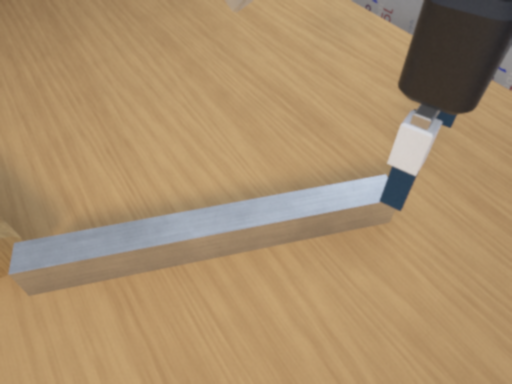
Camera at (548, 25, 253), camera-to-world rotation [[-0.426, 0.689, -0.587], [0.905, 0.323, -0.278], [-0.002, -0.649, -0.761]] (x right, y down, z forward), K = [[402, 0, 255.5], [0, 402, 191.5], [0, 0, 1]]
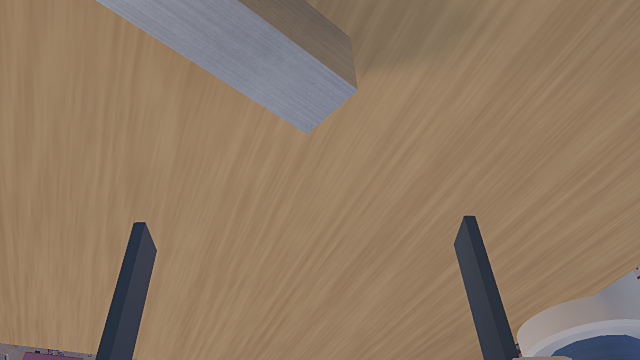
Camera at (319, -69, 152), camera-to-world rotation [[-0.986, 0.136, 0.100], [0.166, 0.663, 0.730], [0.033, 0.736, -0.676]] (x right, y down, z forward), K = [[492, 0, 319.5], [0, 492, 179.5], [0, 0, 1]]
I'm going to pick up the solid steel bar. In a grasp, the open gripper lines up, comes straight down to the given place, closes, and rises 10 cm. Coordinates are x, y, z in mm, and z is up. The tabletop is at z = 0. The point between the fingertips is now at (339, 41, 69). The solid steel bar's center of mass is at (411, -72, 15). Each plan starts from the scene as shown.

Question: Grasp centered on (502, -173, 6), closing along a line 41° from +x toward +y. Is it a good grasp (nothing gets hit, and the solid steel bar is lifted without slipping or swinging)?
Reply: No

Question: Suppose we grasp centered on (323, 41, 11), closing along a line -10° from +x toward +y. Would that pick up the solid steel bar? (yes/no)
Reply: no

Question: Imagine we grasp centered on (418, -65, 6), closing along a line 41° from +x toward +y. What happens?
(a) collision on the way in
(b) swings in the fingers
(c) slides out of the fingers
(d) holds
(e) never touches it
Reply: d

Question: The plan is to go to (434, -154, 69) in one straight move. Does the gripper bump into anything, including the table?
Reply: No

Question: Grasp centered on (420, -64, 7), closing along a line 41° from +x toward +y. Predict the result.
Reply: It's held firmly, and lifts cleanly.
